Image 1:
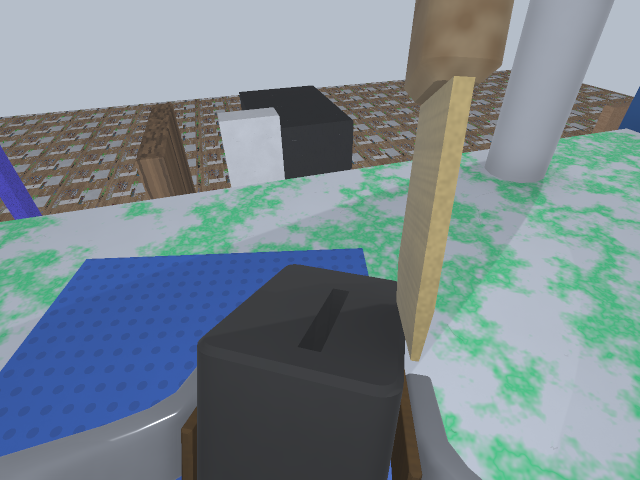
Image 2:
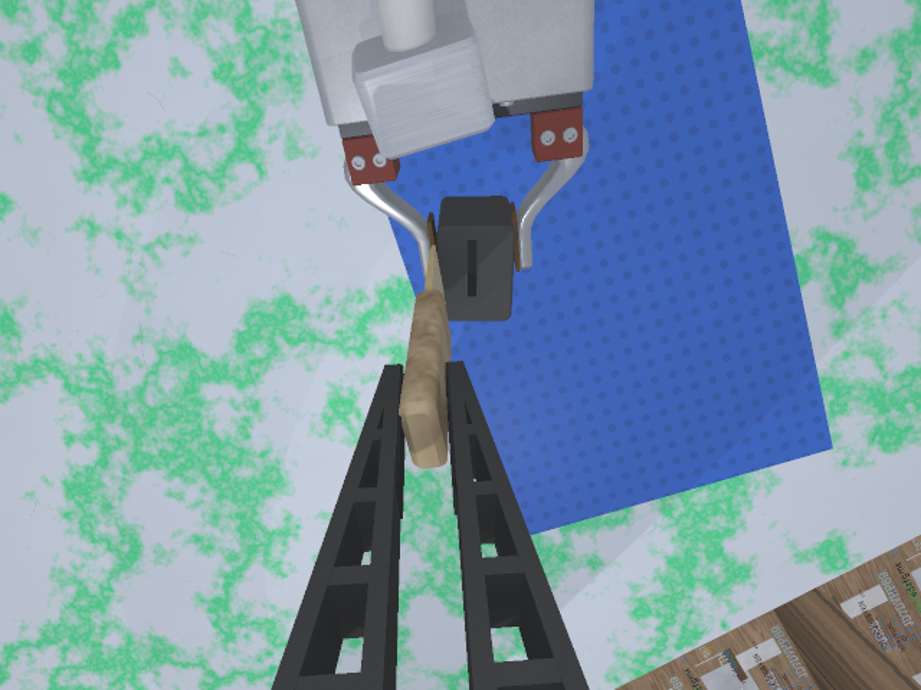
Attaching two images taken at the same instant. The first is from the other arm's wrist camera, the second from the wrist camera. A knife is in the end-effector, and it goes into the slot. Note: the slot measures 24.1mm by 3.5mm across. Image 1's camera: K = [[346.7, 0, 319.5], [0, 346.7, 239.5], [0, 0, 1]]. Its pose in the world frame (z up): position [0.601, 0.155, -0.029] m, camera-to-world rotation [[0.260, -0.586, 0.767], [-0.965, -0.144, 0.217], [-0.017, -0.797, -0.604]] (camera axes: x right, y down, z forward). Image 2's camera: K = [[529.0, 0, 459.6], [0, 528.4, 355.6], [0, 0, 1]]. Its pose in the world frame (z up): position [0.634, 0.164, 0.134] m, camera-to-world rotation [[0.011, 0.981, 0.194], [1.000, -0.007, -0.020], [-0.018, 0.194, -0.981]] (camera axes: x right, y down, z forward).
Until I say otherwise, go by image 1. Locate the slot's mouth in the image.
(328,314)
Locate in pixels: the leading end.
(405,325)
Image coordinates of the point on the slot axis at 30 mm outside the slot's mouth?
(346,137)
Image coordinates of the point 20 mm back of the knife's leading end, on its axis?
(424,206)
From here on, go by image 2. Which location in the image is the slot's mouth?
(472,269)
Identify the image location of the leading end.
(438,269)
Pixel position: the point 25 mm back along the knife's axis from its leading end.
(435,300)
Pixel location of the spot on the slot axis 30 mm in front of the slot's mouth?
(472,306)
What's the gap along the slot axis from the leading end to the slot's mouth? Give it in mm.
0.8 mm
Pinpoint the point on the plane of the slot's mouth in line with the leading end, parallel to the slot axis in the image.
(438,268)
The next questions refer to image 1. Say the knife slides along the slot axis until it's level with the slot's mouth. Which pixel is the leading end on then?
(404,330)
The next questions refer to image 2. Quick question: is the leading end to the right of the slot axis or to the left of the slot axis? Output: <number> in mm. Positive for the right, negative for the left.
-13.3
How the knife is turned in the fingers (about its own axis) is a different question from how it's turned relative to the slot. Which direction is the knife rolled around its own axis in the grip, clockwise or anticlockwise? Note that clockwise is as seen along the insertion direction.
Anticlockwise
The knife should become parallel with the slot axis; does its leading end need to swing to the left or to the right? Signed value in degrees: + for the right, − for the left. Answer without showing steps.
0
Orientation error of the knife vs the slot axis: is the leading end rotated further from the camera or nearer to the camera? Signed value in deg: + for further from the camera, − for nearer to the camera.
0
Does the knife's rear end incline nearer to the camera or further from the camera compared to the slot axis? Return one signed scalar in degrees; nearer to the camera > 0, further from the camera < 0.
0
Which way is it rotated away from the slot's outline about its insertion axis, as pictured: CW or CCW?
CCW
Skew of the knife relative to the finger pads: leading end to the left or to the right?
Right
